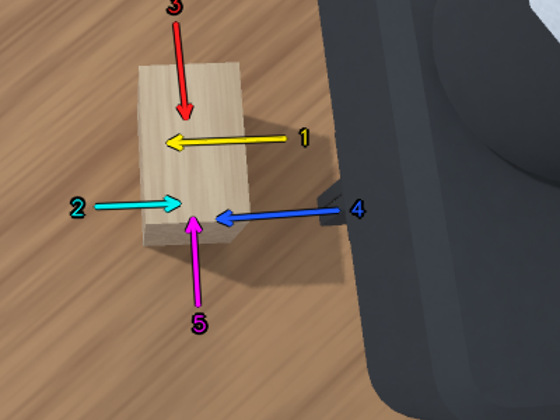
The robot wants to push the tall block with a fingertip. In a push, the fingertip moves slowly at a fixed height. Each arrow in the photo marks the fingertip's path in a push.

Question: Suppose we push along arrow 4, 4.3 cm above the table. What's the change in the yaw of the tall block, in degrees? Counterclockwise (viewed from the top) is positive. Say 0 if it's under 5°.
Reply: -20
